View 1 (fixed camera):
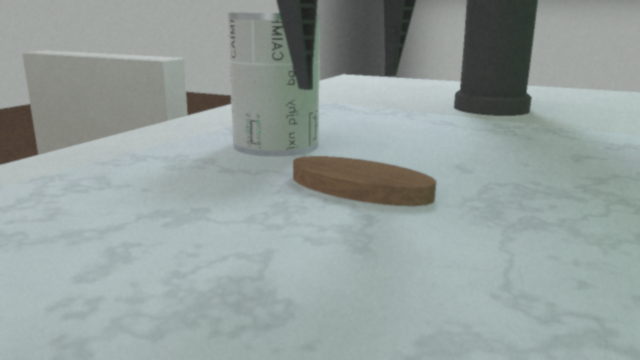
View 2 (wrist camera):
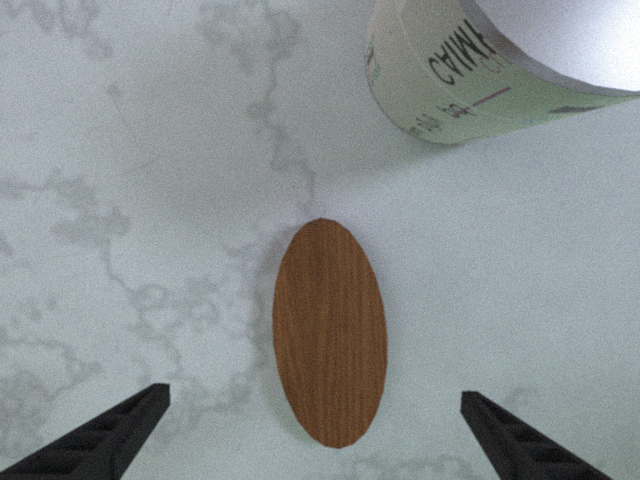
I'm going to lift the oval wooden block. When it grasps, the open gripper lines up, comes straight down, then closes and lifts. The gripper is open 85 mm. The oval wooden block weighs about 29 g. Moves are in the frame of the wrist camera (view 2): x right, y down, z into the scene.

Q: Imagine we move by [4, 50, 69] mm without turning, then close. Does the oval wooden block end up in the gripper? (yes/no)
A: no

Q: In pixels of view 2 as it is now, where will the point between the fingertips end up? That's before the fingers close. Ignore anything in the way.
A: [326, 448]

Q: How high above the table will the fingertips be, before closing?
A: 8 mm
